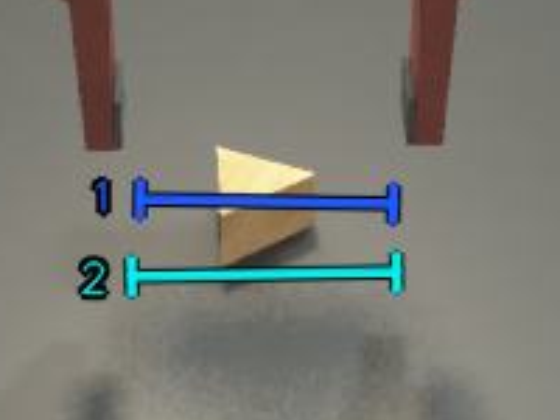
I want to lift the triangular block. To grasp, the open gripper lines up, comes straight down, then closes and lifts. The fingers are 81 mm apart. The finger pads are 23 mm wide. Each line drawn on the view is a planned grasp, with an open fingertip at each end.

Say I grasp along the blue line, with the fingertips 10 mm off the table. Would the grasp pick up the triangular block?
Yes
